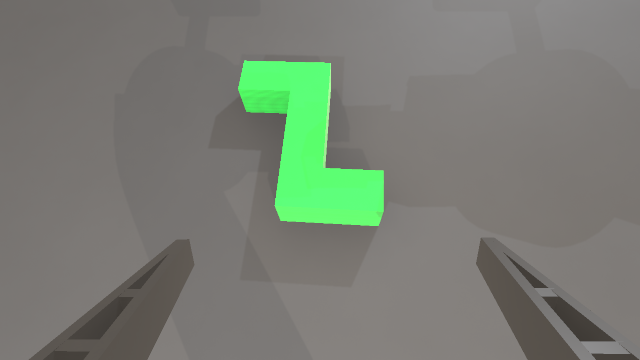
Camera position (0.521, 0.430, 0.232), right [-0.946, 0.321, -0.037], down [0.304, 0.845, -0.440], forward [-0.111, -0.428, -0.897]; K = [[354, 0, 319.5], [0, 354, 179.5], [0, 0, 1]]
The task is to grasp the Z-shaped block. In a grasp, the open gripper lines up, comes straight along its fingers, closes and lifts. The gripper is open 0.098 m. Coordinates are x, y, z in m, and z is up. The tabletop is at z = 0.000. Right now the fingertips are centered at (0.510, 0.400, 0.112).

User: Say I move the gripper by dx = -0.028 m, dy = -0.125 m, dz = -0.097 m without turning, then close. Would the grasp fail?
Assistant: No
